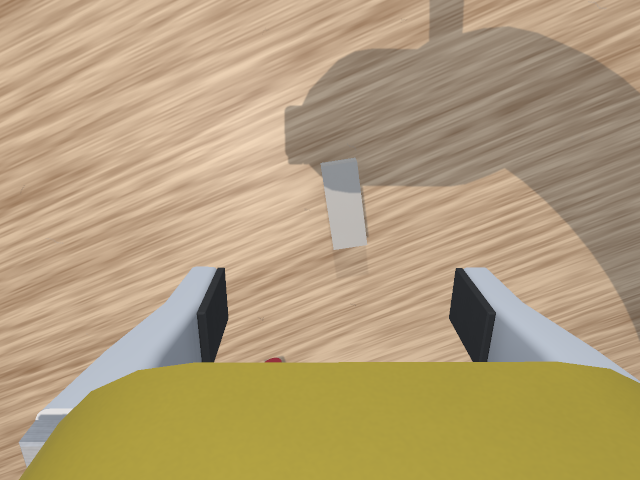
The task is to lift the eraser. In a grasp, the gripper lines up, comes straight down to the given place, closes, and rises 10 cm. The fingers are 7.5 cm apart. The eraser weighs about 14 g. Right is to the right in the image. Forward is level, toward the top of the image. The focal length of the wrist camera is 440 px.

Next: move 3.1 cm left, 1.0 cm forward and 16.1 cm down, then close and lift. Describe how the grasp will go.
A finger hits the eraser on the way in.

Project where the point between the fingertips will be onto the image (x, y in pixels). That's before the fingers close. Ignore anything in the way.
[278, 163]

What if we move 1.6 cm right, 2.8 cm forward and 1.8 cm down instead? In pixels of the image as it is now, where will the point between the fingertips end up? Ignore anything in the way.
[383, 198]

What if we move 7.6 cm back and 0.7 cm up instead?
[337, 478]

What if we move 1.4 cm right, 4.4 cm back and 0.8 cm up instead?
[379, 415]

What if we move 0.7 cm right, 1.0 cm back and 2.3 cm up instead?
[366, 359]
